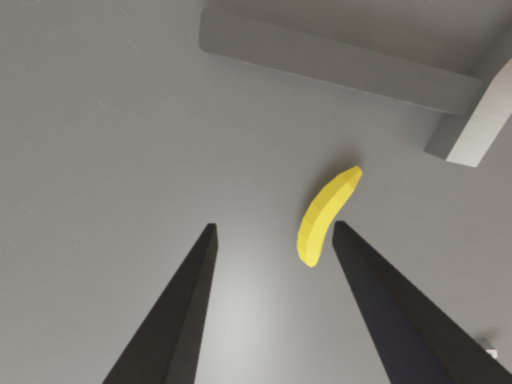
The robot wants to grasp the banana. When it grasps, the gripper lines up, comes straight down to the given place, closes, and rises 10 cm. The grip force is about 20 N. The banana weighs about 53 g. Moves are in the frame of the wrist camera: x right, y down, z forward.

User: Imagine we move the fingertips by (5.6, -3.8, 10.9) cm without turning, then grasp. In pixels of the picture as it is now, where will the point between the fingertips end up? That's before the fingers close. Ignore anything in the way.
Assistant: (323, 174)

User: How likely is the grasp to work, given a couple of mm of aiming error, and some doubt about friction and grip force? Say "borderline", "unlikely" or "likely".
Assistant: unlikely

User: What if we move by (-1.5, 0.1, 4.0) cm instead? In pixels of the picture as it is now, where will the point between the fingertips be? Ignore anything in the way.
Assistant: (248, 224)

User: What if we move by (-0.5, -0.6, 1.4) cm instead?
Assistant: (265, 218)
